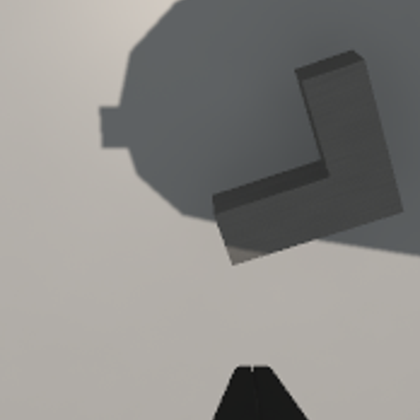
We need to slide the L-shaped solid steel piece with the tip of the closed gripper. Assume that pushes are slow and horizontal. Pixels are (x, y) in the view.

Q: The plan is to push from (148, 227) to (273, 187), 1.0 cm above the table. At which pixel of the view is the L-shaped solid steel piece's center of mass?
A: (317, 172)

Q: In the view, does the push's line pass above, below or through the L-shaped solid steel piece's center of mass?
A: Through it

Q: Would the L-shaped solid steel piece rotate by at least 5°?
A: No
